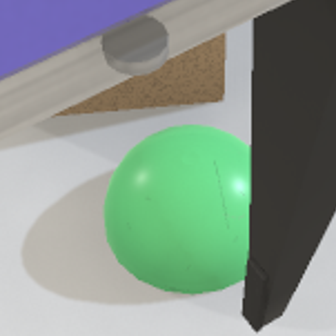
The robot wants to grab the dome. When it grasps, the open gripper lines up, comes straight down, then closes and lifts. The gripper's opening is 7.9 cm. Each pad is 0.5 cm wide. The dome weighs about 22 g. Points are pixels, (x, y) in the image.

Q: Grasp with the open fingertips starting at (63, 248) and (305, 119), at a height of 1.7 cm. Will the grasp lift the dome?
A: No.
